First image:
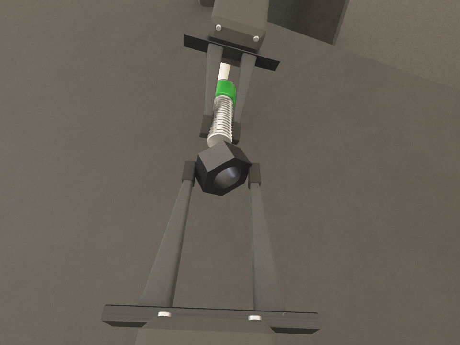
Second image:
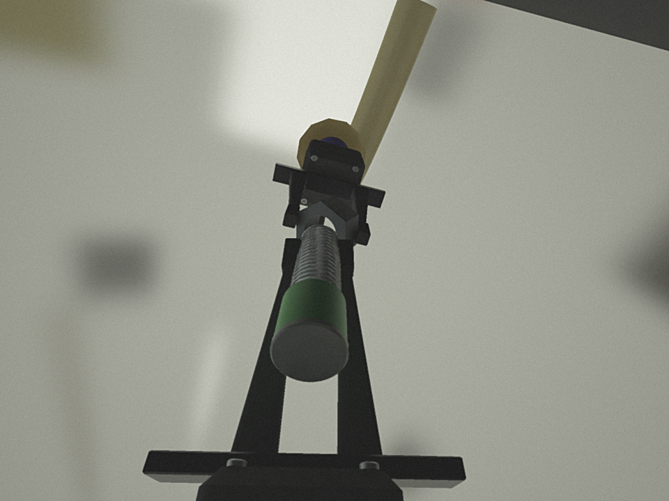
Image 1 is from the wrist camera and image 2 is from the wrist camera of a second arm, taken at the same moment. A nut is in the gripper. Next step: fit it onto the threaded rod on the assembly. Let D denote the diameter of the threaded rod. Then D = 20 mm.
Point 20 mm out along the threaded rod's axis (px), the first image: x=217, y=161
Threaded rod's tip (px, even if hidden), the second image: x=320, y=242

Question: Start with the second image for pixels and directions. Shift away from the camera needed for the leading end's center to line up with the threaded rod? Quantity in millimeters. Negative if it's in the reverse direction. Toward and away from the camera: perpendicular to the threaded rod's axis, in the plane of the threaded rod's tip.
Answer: -5.6

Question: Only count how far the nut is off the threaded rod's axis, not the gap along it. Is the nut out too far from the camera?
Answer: Yes
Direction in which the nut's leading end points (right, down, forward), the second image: [-0.45, 0.30, -0.84]
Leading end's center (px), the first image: x=217, y=160
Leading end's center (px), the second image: x=319, y=232

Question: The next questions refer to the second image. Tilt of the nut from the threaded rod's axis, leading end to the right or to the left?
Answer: Left
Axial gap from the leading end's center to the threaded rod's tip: 24.7 mm
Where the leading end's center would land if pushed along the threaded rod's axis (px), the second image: x=317, y=251
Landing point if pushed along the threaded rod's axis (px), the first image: x=219, y=137
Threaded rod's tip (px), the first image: x=219, y=143
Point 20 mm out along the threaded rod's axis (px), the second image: x=321, y=226
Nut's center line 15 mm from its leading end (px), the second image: x=331, y=226

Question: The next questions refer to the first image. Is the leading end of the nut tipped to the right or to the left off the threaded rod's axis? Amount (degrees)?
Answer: Left, 27 degrees

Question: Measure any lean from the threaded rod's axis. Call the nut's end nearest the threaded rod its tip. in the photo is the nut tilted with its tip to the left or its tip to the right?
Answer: left
